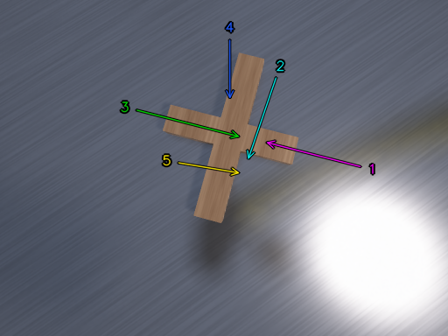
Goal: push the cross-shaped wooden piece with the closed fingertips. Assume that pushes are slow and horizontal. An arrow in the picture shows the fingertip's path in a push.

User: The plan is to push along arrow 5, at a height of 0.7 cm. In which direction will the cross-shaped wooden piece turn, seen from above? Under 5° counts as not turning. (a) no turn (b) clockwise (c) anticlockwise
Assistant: c
